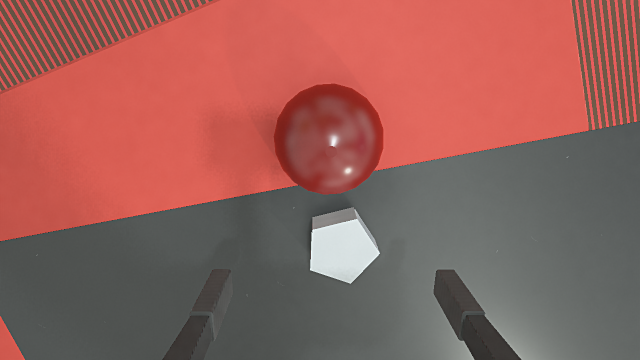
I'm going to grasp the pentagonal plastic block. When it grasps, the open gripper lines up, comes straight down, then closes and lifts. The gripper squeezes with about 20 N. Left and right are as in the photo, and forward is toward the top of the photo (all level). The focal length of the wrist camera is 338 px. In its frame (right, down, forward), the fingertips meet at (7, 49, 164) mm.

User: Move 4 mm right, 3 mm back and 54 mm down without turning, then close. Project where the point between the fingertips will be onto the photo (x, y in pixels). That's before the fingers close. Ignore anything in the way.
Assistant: (335, 237)

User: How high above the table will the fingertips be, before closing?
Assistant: 12 mm

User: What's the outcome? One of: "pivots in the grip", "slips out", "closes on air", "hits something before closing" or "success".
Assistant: success

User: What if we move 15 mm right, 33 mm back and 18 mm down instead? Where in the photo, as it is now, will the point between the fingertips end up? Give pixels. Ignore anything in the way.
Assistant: (357, 313)
